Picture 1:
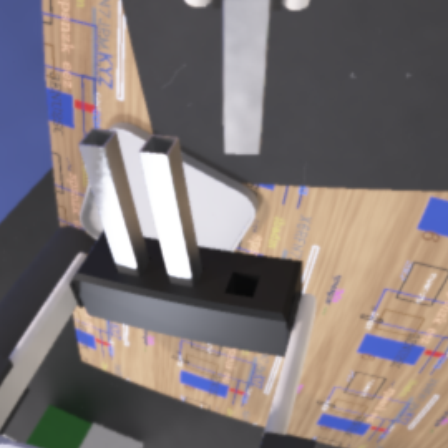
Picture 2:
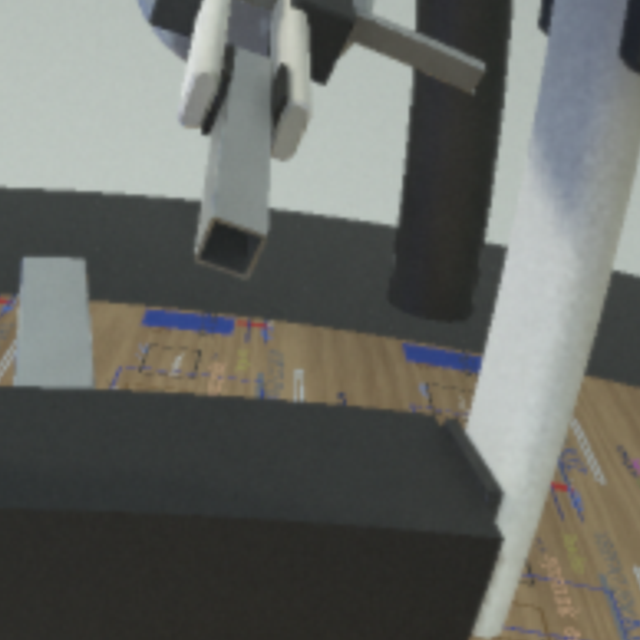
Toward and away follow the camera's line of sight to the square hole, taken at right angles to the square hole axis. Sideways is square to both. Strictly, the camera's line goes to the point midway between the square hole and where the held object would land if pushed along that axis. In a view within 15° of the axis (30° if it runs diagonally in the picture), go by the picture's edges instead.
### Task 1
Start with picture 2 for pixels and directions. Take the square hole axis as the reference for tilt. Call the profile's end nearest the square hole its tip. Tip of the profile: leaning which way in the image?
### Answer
Left

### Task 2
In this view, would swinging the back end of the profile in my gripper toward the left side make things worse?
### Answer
No

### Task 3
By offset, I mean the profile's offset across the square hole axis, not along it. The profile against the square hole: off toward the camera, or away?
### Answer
toward the camera

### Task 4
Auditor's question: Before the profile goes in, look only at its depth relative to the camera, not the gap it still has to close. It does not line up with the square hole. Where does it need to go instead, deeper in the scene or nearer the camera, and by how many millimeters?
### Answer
Deeper in the scene, 2 mm

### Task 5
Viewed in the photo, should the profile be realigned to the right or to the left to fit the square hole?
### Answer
Left

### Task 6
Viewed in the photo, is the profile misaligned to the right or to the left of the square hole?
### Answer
Right

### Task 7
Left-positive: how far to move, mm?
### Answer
9 mm

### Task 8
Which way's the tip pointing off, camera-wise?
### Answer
Away from the camera.
